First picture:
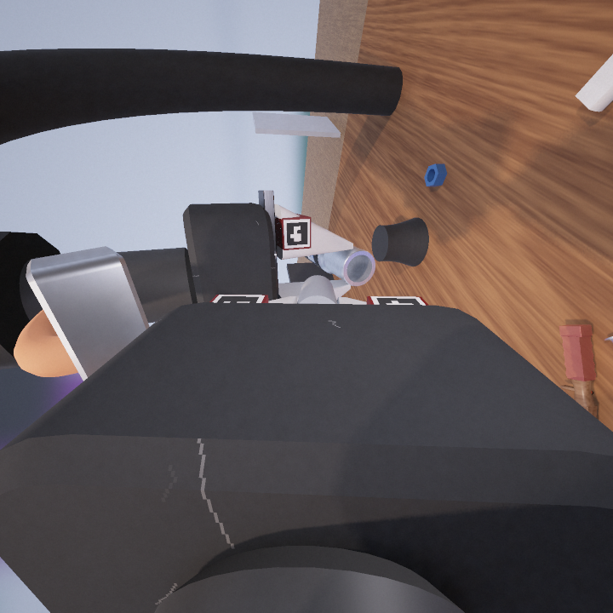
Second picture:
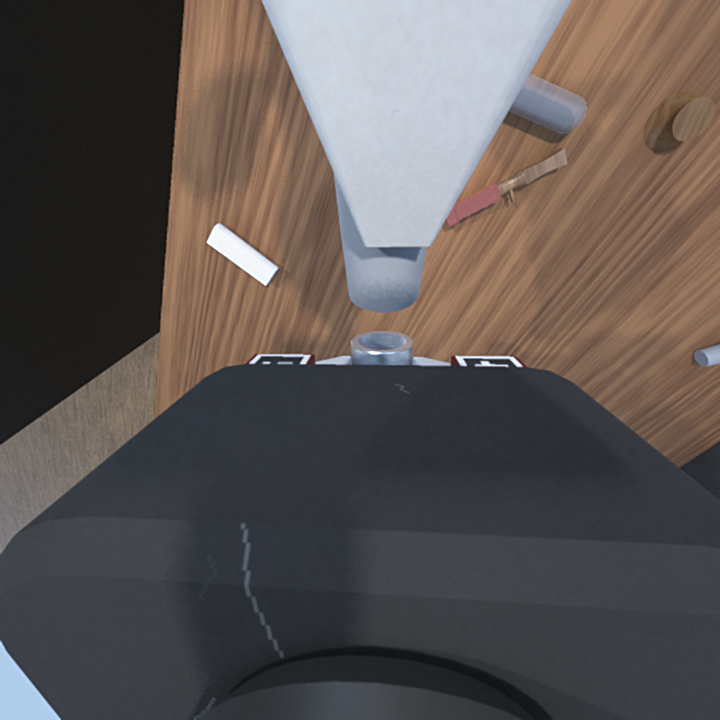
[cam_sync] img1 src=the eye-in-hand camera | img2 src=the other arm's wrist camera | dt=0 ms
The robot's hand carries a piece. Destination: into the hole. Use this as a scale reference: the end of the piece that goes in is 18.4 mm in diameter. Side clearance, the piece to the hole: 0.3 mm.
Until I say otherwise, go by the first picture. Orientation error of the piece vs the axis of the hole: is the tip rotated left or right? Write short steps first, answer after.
Tip at [317, 290]
10 mm back along its center line: [317, 297]
If it were straight, that would be at [324, 296]
The difference has a component of 6.6 px left
At about 1.86 px/mm, that's 6.6 / 1.86 = 3.5 mm
Its tail end leans asin(3.5 / 10) = 20° that way, so its tip points right
So: Right
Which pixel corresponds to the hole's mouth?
[359, 268]
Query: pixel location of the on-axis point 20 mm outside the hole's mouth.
[375, 277]
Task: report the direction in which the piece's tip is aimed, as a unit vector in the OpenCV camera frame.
[0.04, -0.41, 0.91]
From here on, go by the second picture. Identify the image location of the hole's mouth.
[382, 340]
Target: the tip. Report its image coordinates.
[383, 291]
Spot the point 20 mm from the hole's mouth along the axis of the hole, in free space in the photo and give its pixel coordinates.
[382, 290]
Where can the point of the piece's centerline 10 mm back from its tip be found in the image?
[384, 252]
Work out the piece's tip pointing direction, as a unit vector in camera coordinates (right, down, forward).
[0.04, 0.70, 0.71]
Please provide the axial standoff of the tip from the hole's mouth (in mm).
28.8
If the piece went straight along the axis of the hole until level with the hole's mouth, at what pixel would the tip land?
[382, 393]
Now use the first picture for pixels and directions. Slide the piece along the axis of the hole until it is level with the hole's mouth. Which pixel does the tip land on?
[301, 275]
